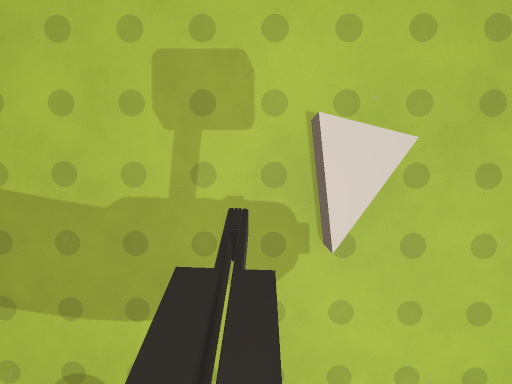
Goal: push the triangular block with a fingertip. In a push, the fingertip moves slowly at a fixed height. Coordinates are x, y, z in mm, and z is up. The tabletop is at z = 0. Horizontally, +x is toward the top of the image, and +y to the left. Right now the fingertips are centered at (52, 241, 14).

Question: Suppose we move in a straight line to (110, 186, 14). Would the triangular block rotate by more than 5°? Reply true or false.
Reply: true
